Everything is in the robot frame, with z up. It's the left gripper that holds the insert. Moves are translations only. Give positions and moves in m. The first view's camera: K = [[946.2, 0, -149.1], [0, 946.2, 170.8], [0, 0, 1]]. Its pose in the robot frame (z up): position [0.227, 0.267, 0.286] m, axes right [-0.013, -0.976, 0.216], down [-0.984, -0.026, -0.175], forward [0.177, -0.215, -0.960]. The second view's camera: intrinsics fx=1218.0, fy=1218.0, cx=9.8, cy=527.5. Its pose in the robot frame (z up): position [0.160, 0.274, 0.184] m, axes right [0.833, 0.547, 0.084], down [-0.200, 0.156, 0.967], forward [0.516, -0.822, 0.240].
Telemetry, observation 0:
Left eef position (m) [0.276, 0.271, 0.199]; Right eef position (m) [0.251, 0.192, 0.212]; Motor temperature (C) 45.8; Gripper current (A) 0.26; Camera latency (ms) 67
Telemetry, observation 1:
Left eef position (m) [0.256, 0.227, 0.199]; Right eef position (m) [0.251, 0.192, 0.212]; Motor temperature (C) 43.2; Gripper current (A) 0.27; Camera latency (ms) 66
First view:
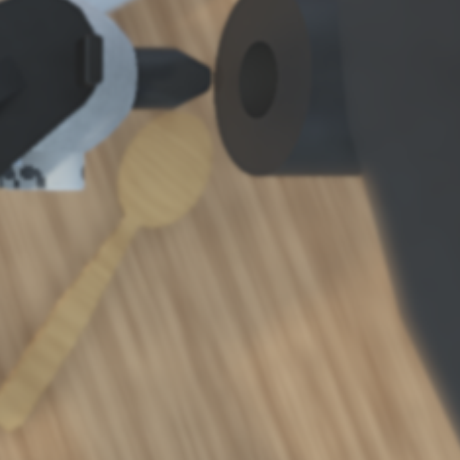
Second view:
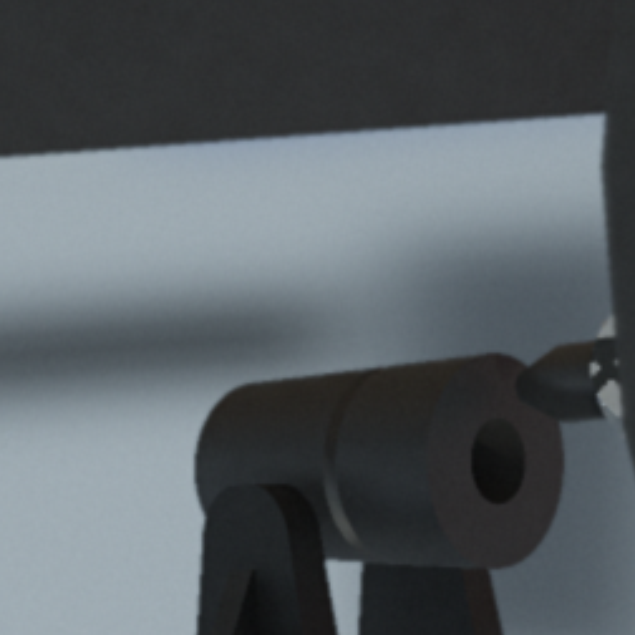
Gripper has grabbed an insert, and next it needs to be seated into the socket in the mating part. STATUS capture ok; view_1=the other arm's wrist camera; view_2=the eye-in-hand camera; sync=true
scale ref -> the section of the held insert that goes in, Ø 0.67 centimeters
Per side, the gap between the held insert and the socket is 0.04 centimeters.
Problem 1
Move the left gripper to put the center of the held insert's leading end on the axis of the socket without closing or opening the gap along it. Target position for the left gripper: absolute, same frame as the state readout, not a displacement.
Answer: [0.254, 0.228, 0.205]
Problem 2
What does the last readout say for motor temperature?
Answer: 43.2 C
